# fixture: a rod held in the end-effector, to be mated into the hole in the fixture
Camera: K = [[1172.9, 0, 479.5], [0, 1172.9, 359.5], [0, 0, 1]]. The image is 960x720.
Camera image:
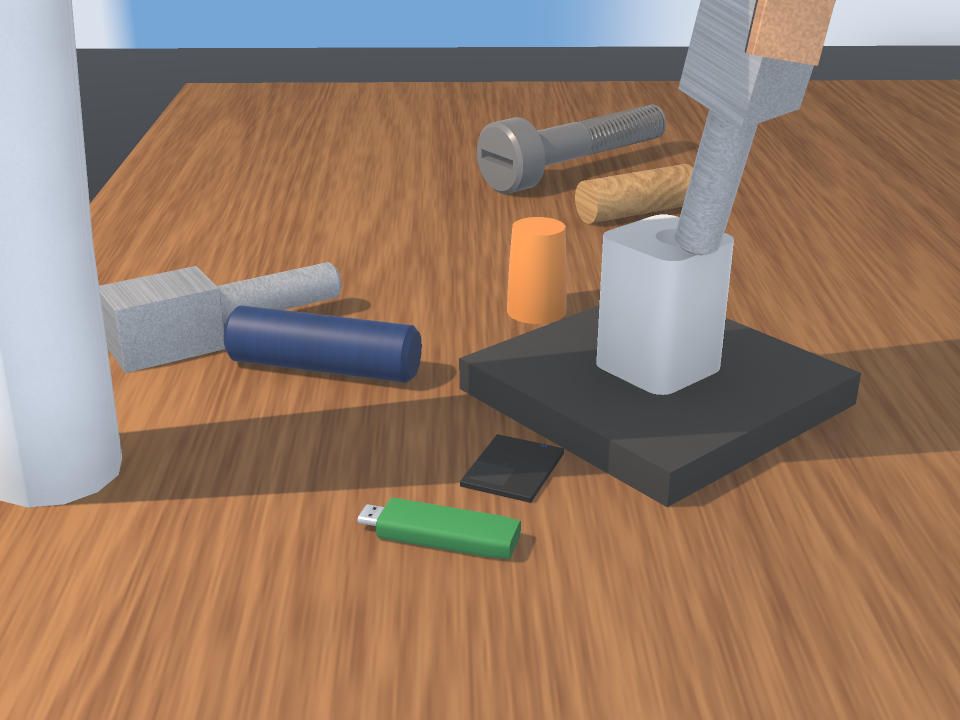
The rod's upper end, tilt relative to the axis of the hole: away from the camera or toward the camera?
toward
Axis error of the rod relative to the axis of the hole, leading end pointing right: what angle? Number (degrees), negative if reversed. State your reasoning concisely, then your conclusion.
Leading end at [696, 244]
50 mm back along its center line: [735, 110]
If it were straight, that would be at [710, 93]
The difference has a component of 26.1 px right
At about 3.32 px/mm, that's 26.1 / 3.32 = 7.9 mm
Its upper end leans asin(7.9 / 50) = 9° that way, so its leading end points left
Answer: -9
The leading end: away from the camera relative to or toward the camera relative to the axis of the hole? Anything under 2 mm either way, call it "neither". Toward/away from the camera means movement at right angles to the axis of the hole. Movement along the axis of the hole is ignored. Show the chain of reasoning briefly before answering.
Leading end at [696, 244], hole at [679, 237]
Gap along the axis ≈ 1.8 mm
Pushed straight in, it lands at [695, 249]
Its miss has a component of 11.2 px toward the camera
Scale that way ≈ 1.08 px/mm
Offset = 11.2 / 1.08 = 10.4 mm
Answer: toward
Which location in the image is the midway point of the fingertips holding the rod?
[756, 51]
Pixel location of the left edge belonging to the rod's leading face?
[678, 240]
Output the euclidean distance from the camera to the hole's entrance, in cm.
40.6 cm
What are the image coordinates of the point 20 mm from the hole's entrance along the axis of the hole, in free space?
[684, 180]
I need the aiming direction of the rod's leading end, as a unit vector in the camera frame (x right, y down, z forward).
[-0.11, 0.74, 0.66]
